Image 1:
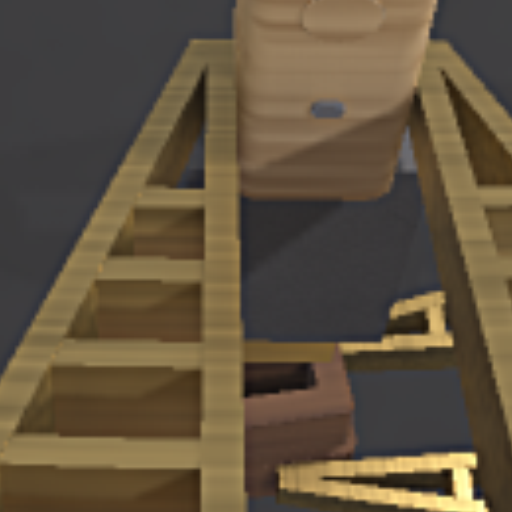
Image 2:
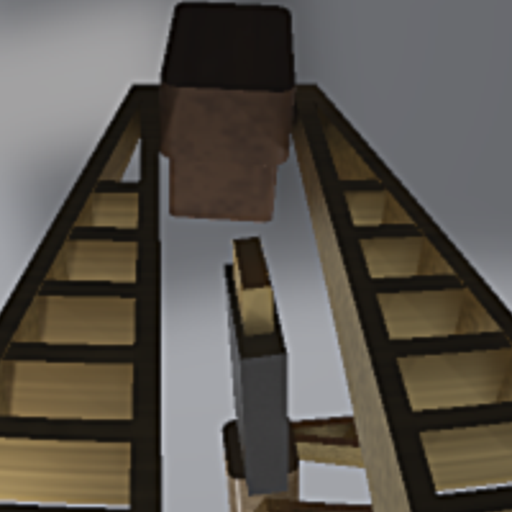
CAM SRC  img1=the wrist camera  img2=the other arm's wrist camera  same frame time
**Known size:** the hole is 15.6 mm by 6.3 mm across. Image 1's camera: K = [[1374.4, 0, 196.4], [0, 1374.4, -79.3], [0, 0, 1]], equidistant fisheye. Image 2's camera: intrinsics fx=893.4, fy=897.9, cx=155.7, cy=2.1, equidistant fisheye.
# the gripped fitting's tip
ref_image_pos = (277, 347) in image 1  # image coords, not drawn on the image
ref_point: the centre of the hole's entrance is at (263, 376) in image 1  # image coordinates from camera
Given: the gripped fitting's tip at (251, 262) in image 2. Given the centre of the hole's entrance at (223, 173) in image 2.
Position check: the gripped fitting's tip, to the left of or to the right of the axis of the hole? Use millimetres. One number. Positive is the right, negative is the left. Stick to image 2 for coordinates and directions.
5.7
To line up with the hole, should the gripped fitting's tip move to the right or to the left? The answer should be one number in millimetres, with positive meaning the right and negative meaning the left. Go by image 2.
-5.7
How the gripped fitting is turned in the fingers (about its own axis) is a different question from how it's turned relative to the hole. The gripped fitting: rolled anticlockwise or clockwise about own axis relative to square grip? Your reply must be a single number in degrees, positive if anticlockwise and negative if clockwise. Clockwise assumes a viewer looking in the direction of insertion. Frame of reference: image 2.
0
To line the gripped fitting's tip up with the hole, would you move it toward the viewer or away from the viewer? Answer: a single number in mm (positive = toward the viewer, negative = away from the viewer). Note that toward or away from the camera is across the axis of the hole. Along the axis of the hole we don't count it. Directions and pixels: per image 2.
-0.1
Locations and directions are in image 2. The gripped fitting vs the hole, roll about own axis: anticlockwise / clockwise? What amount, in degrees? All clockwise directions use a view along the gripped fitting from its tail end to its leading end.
clockwise, 9°
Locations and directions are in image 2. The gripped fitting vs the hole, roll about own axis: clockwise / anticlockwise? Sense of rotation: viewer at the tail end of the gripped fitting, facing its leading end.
clockwise
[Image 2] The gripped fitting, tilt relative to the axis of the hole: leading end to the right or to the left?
left
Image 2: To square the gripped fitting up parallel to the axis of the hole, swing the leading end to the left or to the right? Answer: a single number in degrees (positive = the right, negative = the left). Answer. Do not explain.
6
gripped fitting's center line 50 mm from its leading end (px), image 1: (307, 155)
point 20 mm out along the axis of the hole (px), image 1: (269, 307)
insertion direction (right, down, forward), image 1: [-0.01, 0.74, 0.67]
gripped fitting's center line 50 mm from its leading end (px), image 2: (259, 436)
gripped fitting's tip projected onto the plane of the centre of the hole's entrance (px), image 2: (258, 176)
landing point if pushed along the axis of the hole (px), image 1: (271, 409)
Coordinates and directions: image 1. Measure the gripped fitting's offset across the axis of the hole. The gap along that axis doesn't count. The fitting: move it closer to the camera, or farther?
Farther
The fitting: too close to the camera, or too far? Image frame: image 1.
Too close
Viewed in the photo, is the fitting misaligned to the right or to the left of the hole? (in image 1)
Right
